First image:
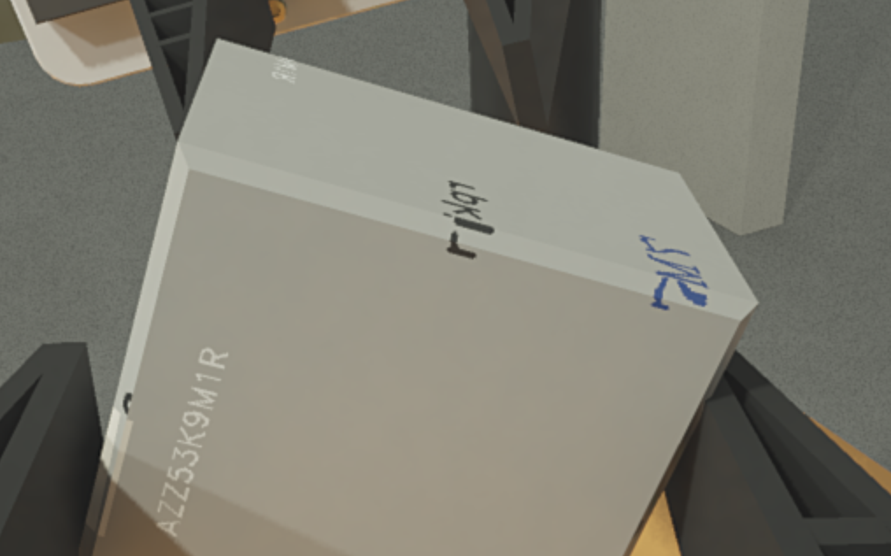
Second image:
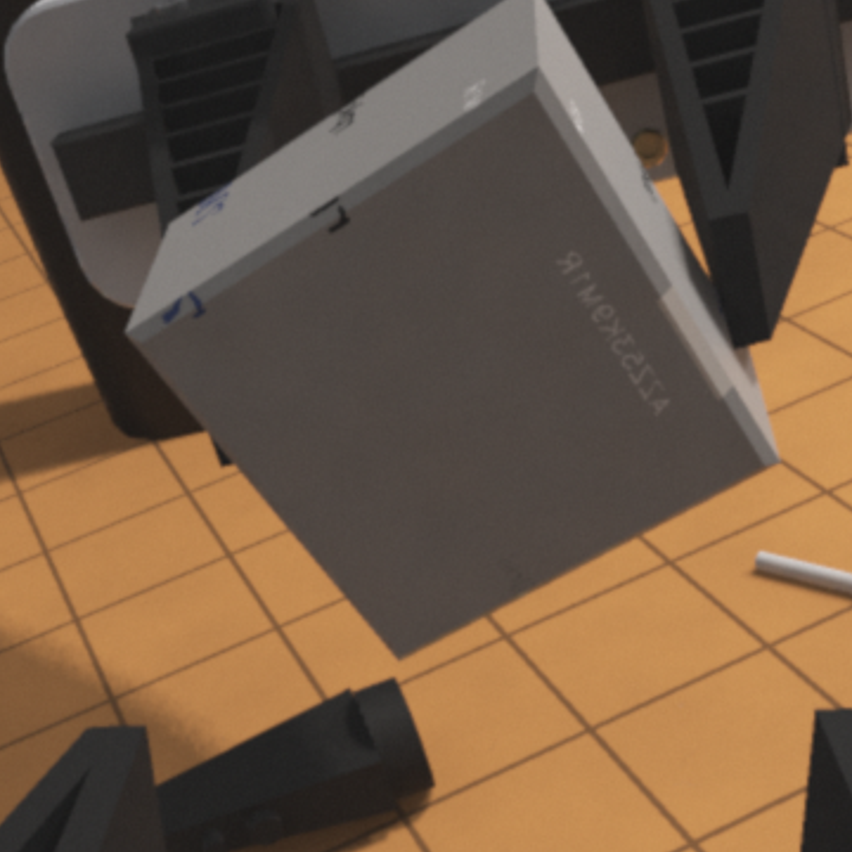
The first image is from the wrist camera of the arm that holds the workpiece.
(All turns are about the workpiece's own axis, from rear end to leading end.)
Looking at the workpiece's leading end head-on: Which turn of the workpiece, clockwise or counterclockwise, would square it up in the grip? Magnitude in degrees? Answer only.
clockwise, 18.2 degrees

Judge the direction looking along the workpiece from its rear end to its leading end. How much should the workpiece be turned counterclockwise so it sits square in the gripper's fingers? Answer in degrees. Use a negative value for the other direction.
18.2
